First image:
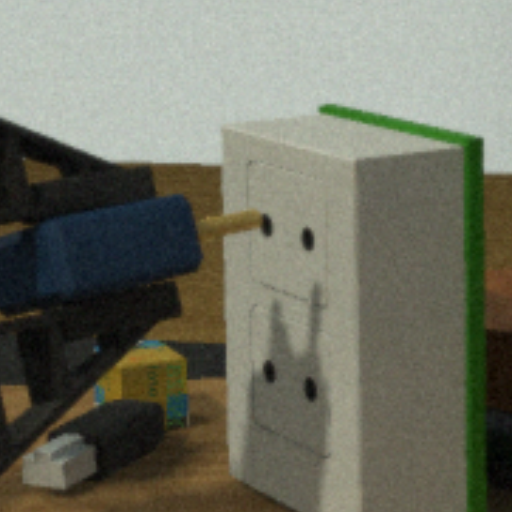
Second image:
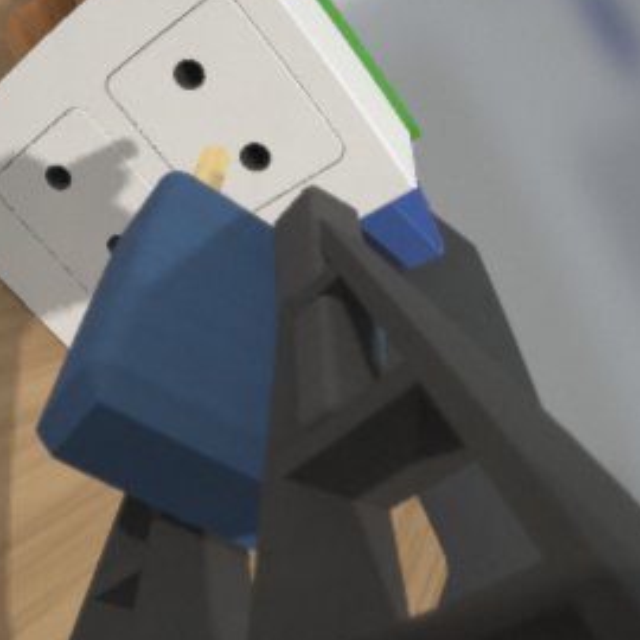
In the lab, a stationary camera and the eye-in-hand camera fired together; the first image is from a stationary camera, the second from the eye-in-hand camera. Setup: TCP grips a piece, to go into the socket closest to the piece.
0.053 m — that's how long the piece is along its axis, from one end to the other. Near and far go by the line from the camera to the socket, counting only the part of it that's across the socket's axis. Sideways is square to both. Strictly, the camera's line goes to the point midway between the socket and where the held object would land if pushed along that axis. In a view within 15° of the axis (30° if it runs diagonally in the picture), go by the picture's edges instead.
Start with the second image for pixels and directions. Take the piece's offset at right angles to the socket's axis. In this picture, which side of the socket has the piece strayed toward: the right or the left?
It has strayed toward the right.
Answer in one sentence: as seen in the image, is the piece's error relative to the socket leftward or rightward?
Its error is rightward.
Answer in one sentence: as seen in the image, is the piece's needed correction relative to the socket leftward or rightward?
Its needed correction is leftward.
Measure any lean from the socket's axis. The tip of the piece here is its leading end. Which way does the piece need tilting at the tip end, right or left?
Right
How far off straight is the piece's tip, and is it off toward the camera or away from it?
5.5°, toward the camera
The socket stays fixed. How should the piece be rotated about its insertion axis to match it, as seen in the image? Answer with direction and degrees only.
clockwise 17.5 degrees
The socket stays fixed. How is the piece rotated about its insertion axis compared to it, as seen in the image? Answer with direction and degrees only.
counterclockwise 17.5 degrees
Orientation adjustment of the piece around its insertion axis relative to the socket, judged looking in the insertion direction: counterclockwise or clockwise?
clockwise
